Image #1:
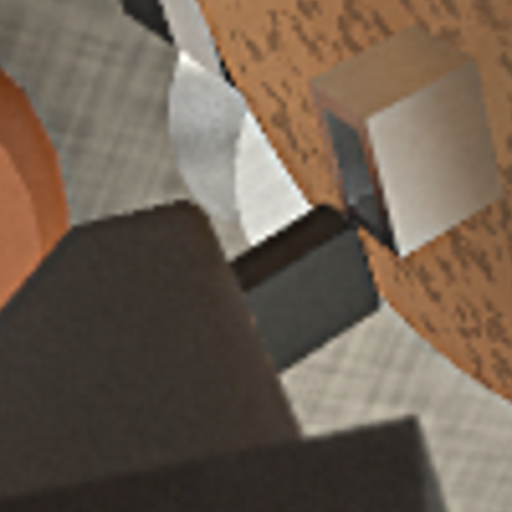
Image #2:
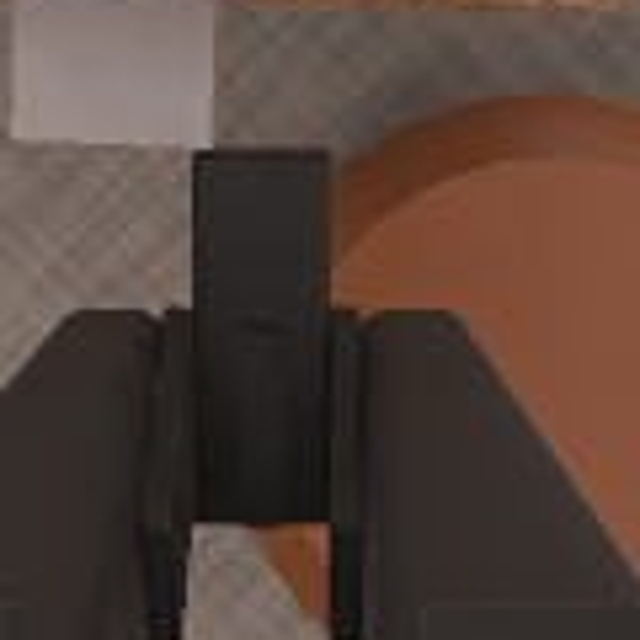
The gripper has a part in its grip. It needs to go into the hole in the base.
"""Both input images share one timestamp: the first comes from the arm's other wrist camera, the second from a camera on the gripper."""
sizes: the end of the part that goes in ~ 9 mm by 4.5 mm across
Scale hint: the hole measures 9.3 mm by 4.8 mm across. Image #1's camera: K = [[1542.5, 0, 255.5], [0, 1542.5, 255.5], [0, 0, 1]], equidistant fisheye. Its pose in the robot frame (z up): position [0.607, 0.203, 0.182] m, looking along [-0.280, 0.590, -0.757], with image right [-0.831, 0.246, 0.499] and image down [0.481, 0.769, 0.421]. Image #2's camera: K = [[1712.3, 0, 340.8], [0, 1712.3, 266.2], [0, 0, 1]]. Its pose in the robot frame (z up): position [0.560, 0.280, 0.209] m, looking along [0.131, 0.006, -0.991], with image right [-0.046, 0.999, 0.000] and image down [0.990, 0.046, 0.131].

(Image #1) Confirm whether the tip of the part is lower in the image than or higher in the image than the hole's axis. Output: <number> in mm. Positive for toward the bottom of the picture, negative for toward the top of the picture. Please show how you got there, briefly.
Tip at (355, 253), hole at (353, 170)
Gap along the axis ≈ 0.3 mm
Pushed straight in, it lands at (359, 251)
Its miss has a component of 73.0 px toward the bottom of the picture
Scale that way ≈ 13.32 px/mm
Offset = 73.0 / 13.32 = 5.5 mm
So: 5.5
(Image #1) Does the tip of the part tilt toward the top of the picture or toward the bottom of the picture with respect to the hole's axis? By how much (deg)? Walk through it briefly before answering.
Tip at (355, 253)
10 mm back along its center line: (250, 321)
If it were straight, that would be at (248, 317)
The difference has a component of 4.8 px toward the bottom of the picture
At about 13.22 px/mm, that's 4.8 / 13.22 = 0.4 mm
Its back end leans asin(0.4 / 10) = 2° that way, so its tip points toward the top of the picture
So: Up, 2°
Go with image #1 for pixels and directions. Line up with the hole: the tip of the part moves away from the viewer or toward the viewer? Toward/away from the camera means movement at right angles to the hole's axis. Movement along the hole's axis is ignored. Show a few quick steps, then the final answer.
Image #1: tip at (355, 253), hole at (353, 170)
Image #2: tip at (261, 149), hole at (118, 140)
Let g be the gap along the axis, d the offset away from image #1's camera, and s the offset downward in image #1
s ≈ 5.5 mm
In image #1 it looks 3.1 mm out along the axis: 0.93 g + 0.36 d - 0.01 s = 3.1
In image #2 it looks 9.4 mm across the axis (right is positive): 0.71 d + 0.7 s = 9.4
Solving: g = 0.4 mm, d = 7.8 mm
So: Toward
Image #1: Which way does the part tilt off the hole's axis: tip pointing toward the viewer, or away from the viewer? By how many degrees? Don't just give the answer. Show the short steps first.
Tip at (355, 253)
10 mm back along its center line: (250, 321)
If it were straight, that would be at (248, 317)
The difference has a component of 1.0 px away from the viewer
At about 3.41 px/mm, that's 1.0 / 3.41 = 0.3 mm
Its back end leans asin(0.3 / 10) = 2° that way, so its tip points toward the viewer
So: Toward, 2°
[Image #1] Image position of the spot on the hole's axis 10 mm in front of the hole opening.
(239, 235)
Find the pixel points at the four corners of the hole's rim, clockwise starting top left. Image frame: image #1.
(322, 106), (358, 130), (384, 233), (349, 207)
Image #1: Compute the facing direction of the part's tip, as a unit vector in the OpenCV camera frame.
[0.82, -0.52, 0.25]
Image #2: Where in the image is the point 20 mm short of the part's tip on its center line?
(263, 445)
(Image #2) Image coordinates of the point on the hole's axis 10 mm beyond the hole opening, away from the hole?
(114, 293)
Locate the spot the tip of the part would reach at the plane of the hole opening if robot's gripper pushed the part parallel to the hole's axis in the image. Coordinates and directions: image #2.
(262, 144)
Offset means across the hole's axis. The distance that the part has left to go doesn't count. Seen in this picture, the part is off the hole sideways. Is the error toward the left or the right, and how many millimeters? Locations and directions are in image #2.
Toward the right, 9.3 mm
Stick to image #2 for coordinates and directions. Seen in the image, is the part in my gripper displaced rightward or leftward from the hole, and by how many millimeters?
Rightward, 9.3 mm
